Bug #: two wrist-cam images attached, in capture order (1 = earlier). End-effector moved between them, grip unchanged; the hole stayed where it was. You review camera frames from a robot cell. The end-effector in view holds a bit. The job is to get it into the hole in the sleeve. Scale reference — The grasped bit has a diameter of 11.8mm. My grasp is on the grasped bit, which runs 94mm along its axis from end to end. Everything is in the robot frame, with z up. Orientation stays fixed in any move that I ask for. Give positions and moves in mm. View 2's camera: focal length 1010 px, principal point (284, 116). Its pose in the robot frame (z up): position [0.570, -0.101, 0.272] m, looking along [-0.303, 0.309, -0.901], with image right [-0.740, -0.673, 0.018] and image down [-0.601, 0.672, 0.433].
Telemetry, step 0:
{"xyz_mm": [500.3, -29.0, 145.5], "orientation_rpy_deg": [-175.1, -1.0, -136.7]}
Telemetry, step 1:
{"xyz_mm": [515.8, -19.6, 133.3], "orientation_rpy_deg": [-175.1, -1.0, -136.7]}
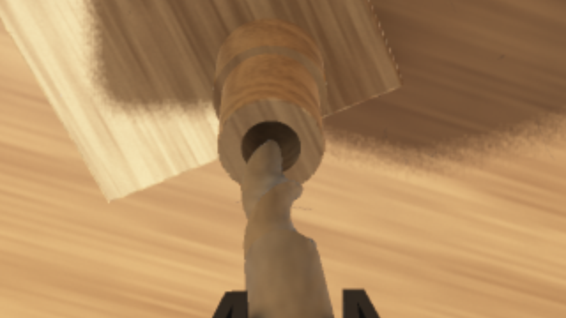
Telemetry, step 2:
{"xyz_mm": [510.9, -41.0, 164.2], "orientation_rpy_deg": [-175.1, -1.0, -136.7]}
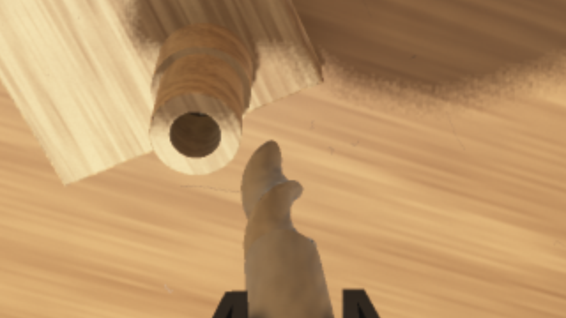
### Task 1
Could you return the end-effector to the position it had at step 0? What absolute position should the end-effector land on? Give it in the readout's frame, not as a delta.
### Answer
[500.3, -29.0, 145.5]

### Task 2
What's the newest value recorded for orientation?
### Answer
[-175.1, -1.0, -136.7]
